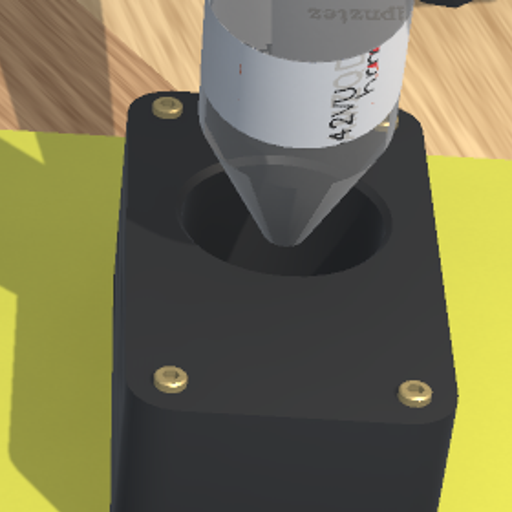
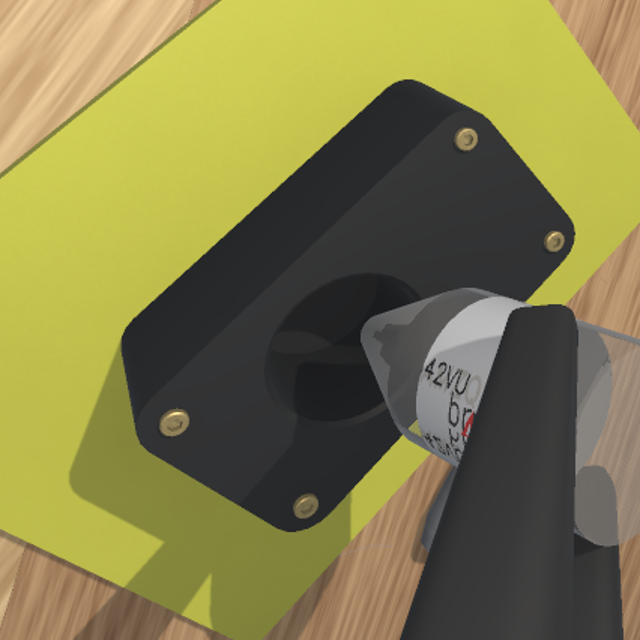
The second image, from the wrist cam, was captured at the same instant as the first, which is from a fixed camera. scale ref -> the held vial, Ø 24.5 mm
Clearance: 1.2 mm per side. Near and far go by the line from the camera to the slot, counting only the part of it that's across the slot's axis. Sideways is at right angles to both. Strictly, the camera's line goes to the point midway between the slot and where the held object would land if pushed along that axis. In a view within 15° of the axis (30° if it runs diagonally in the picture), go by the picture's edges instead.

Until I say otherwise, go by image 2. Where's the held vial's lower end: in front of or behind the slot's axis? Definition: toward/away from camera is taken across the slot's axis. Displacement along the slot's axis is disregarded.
In front

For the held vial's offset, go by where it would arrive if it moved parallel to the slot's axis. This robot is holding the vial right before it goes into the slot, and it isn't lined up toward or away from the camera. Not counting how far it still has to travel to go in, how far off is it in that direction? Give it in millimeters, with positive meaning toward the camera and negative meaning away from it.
+1 mm

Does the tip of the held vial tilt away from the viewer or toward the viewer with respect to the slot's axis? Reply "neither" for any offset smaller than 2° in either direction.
neither

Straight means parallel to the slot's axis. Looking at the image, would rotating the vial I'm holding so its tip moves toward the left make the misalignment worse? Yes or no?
Yes

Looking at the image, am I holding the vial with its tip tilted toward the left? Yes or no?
Yes

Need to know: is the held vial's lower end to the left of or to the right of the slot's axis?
Right

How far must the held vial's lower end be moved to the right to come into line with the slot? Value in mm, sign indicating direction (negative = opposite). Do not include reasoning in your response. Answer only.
-5
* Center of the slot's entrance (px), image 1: (283, 214)
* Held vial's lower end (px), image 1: (285, 228)
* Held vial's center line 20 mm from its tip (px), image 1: (296, 123)
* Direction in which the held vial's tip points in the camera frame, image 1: [0.00, 0.53, 0.85]
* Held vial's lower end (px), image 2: (376, 332)
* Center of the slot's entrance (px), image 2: (352, 351)
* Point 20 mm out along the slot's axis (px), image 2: (393, 411)
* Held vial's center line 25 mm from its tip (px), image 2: (467, 371)
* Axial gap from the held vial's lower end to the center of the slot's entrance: 1 mm
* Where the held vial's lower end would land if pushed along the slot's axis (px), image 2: (374, 330)
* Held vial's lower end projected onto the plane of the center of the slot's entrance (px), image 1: (284, 234)
